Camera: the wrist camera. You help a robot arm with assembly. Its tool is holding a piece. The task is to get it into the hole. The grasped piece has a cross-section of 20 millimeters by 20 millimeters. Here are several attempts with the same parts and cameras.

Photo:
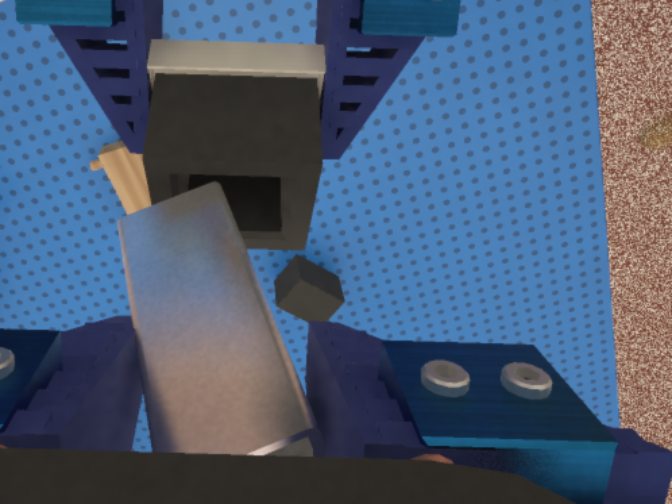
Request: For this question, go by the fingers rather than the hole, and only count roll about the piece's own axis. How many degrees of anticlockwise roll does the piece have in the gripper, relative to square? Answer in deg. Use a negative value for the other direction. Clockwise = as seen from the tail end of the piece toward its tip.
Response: 17

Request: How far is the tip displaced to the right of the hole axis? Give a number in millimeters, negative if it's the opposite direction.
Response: -8.9

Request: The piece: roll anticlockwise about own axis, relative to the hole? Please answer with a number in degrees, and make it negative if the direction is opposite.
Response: 14

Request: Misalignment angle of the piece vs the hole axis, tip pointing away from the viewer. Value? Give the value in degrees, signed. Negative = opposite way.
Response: 21

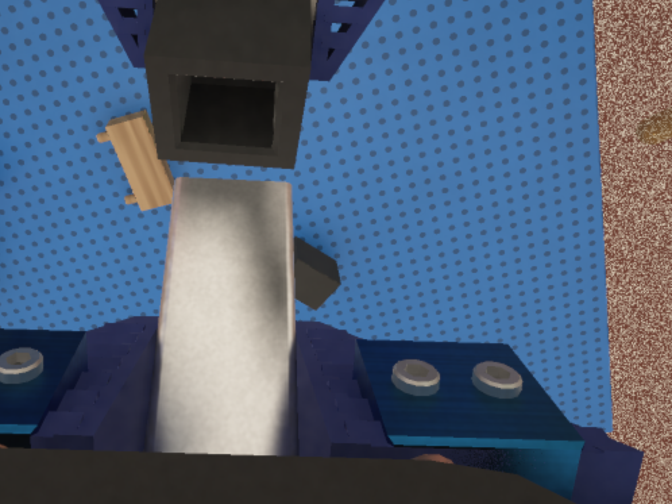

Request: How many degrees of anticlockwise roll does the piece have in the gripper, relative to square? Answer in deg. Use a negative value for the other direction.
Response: -2

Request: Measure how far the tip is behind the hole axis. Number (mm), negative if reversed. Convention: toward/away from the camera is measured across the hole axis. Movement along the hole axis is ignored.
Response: -3.6

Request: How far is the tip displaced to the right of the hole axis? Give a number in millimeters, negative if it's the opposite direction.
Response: 2.9

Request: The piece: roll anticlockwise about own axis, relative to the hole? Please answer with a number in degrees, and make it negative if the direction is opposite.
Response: -1

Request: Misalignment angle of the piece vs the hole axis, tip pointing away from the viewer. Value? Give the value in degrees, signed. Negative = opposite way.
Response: -1
